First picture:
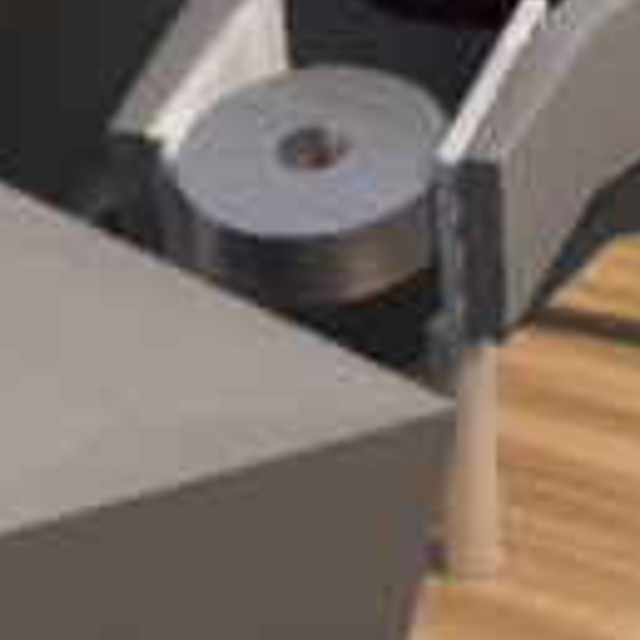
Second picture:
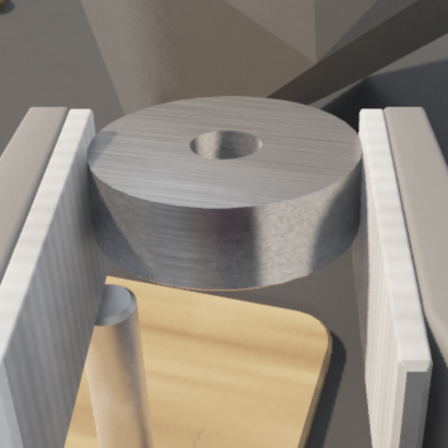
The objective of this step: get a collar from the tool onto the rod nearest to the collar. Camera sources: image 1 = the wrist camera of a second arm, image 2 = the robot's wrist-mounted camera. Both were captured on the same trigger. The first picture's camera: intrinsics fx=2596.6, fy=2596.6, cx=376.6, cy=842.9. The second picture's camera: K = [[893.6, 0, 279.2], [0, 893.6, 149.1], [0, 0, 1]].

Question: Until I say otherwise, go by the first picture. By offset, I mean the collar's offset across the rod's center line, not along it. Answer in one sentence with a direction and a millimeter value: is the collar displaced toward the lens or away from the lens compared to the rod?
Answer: It is displaced 3 mm away from the lens.

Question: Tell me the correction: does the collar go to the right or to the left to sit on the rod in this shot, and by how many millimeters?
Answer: To the right, 13 millimeters

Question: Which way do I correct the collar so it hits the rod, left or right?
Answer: right

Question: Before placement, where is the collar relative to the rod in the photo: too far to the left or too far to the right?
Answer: It's too far to the left.

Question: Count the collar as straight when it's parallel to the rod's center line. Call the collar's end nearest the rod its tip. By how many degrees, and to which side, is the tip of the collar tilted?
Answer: 3° to the right

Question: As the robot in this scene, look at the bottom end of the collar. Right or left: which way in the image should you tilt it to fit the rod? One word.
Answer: left

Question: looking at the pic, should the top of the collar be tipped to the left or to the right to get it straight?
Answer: right

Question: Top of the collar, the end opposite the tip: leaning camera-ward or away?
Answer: Camera-ward

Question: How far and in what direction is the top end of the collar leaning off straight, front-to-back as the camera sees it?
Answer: 9° toward the camera
